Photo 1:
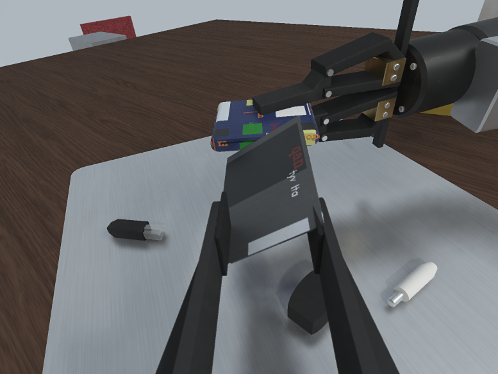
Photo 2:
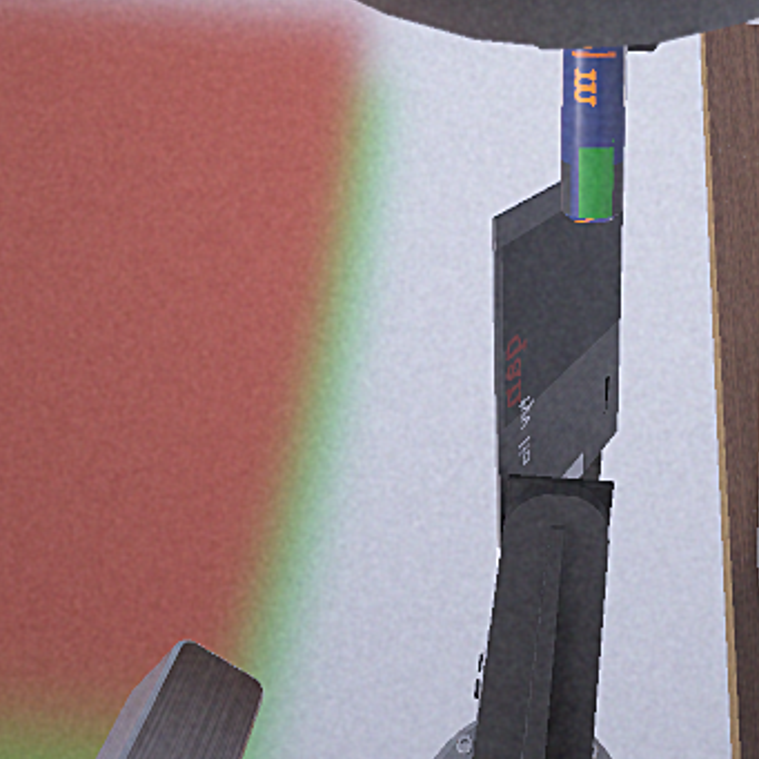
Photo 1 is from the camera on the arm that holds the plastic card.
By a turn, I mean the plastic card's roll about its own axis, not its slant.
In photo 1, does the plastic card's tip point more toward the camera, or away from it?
away

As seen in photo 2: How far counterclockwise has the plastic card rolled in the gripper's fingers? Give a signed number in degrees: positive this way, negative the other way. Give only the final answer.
-31.5

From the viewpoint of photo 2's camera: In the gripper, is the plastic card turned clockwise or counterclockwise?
clockwise

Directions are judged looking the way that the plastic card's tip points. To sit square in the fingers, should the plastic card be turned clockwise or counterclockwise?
clockwise
